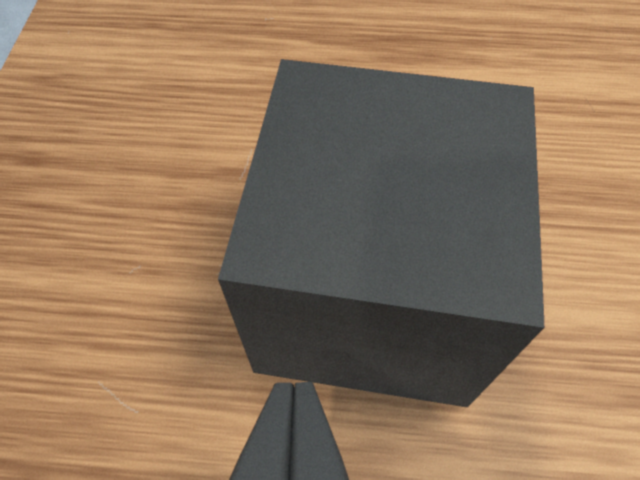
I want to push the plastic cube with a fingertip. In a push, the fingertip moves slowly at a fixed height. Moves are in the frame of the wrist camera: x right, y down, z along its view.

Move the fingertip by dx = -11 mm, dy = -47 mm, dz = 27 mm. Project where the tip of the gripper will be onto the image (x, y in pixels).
(256, 179)

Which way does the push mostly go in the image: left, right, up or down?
up

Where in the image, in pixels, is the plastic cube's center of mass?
(379, 243)

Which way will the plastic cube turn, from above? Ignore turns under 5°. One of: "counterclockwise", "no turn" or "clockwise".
clockwise
